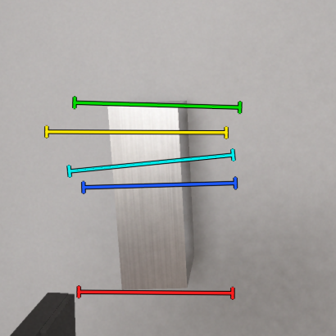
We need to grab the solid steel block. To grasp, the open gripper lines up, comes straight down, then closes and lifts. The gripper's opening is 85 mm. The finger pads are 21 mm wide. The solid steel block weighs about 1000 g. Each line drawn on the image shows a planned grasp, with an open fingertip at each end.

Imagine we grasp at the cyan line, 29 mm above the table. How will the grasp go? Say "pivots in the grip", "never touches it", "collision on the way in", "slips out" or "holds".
holds
